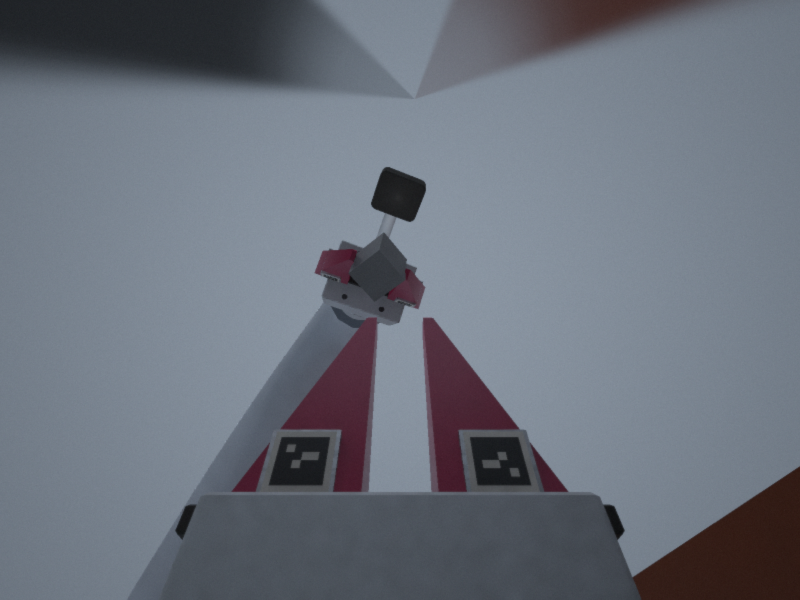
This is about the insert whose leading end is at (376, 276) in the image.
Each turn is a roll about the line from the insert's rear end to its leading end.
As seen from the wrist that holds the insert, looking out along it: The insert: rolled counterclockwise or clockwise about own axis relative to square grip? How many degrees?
counterclockwise, 31°
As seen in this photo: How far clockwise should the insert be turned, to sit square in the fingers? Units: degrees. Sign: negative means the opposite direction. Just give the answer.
-31
